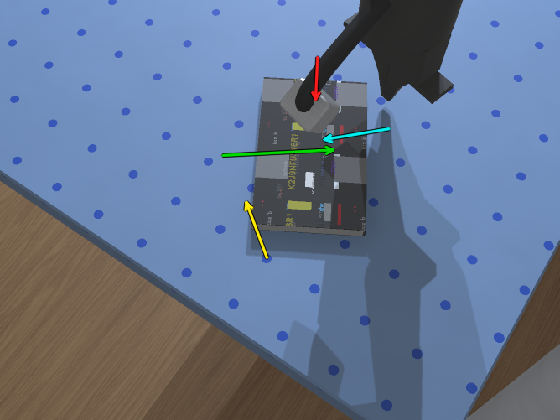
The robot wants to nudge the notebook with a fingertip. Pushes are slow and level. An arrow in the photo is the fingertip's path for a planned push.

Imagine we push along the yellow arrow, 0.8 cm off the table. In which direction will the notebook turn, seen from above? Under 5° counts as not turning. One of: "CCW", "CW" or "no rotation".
CW
